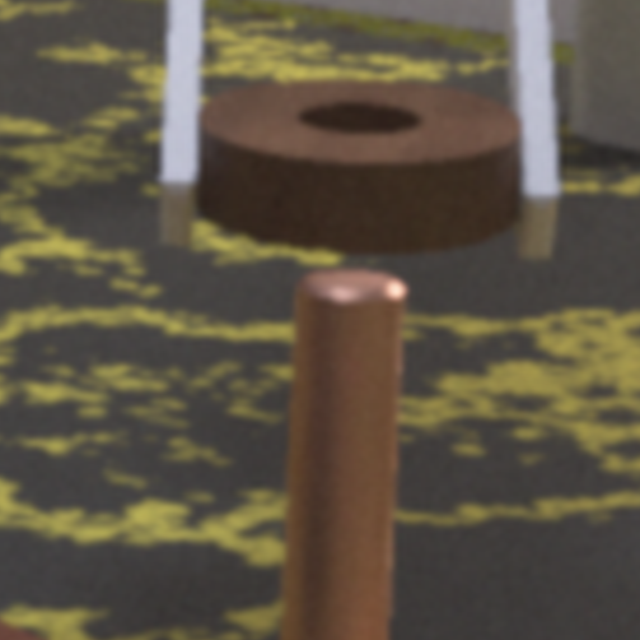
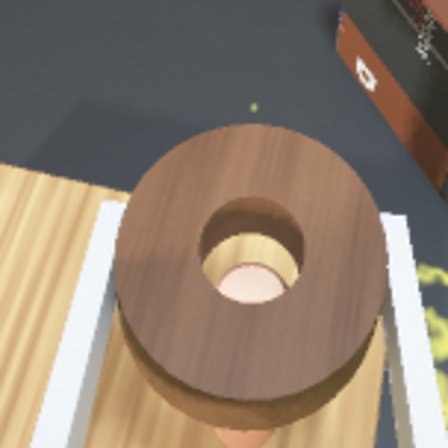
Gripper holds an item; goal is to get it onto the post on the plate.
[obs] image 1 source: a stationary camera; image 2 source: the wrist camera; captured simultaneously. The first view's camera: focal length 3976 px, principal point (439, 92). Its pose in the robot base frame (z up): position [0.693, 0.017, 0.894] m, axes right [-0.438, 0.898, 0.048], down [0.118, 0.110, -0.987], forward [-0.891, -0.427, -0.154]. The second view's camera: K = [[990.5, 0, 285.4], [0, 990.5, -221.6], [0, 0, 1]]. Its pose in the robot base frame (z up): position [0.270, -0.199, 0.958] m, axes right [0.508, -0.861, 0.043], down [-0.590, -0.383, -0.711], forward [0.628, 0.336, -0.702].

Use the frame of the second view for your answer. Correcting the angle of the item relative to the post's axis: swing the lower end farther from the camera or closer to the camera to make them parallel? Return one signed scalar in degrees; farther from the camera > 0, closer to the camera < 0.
6
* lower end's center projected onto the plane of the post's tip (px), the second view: (248, 303)
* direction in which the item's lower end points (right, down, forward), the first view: [-0.04, 0.97, 0.25]
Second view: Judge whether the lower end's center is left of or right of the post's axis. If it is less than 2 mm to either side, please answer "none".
none
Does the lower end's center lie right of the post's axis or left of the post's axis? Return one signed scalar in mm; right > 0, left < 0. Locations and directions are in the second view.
-0.3
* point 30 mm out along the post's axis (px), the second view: (255, 219)
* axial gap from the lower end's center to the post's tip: 7.9 mm
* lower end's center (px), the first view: (356, 209)
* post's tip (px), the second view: (251, 303)
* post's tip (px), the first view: (350, 279)
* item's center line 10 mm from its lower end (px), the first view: (360, 121)
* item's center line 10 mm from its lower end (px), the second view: (252, 248)
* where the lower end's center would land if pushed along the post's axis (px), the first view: (353, 280)
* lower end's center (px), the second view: (249, 283)
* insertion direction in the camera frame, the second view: [-0.04, 0.71, 0.70]
